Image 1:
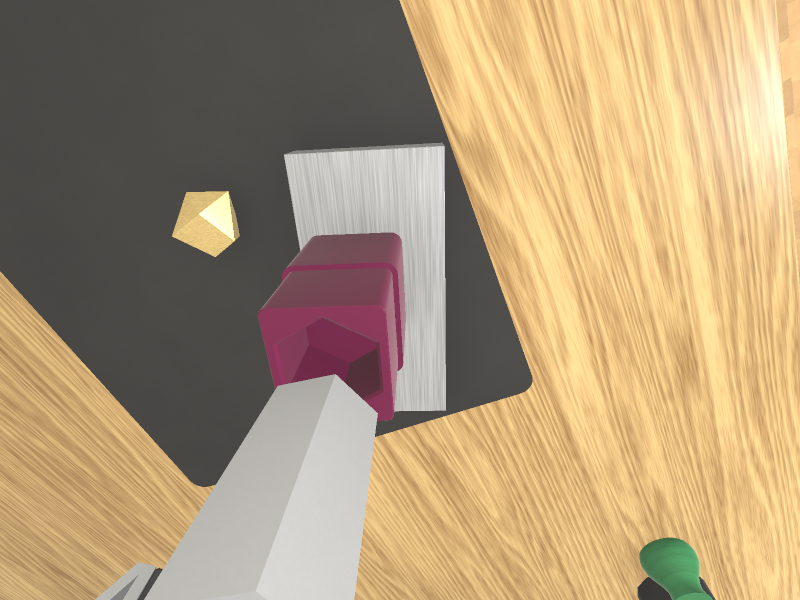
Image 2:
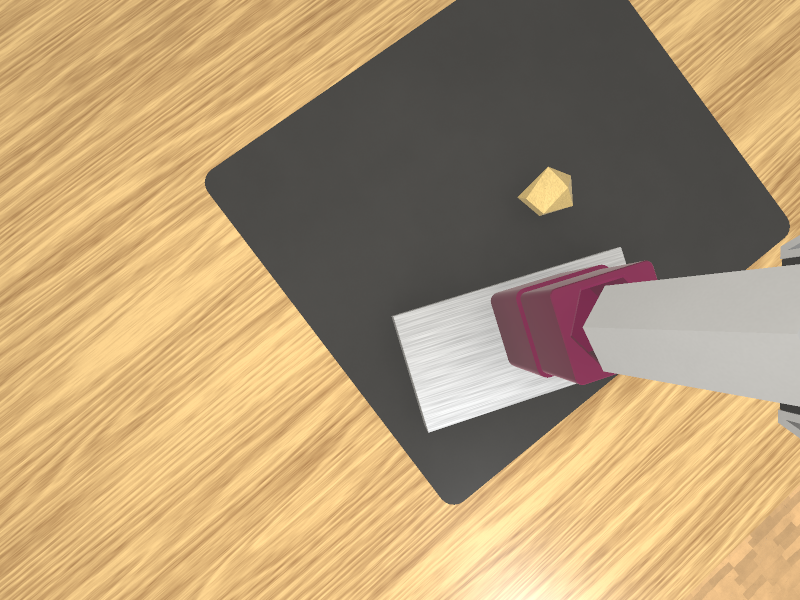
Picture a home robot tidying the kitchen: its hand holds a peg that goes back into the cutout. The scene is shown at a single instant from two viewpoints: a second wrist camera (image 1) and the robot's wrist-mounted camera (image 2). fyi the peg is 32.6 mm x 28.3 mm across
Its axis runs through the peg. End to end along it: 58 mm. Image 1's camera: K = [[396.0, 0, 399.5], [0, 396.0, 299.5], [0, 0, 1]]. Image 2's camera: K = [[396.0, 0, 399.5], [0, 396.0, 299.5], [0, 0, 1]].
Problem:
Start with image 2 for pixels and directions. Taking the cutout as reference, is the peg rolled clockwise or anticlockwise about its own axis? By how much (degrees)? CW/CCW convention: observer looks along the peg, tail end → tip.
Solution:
20 degrees clockwise
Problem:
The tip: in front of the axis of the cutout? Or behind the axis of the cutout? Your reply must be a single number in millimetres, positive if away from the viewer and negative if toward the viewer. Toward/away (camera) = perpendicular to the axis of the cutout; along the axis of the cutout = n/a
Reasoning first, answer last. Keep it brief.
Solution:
Image 2: tip at [625, 329], cutout at [615, 322]
Image 1: tip at [321, 424], cutout at [329, 369]
Let g be the gap along the axis, d the offset away from image 2's camera, and s the offset downward in image 2
s ≈ 2.4 mm
In image 2 it looks 2.9 mm out along the axis: 0.54 g + 0.84 d - 0.01 s = 2.9
In image 1 it looks 15.1 mm out along the axis: 0.61 g - 0.79 d - 0.05 s = 15.1
Solving: g = 16.1 mm, d = -6.9 mm
=> -6.9
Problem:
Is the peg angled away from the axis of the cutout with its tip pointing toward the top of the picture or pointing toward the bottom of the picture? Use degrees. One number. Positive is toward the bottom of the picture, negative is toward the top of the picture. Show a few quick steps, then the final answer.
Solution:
Tip at [625, 329]
30 mm back along its center line: [714, 332]
If it were straight, that would be at [698, 333]
The difference has a component of 2.3 px toward the top of the picture
At about 3.84 px/mm, that's 2.3 / 3.84 = 0.6 mm
Its tail end leans asin(0.6 / 30) = 1° that way, so its tip points toward the bottom of the picture
=> +1
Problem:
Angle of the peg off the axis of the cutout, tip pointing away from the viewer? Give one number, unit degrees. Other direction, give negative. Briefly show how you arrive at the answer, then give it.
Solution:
Tip at [625, 329]
30 mm back along its center line: [714, 332]
If it were straight, that would be at [698, 333]
The difference has a component of 16.1 px away from the viewer
At about 3.61 px/mm, that's 16.1 / 3.61 = 4.5 mm
Its tail end leans asin(4.5 / 30) = 9° that way, so its tip points toward the viewer
=> -9
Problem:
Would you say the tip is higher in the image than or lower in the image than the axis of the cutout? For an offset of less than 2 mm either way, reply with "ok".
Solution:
Lower
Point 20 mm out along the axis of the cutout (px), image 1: [314, 413]
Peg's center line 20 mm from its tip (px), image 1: [303, 475]
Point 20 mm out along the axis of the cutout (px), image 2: [653, 323]
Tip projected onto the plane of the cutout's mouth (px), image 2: [597, 327]
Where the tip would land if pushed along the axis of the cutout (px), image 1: [332, 388]
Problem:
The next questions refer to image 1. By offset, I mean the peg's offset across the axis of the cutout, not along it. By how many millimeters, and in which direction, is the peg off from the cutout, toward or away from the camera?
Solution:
6.8 mm away from the camera
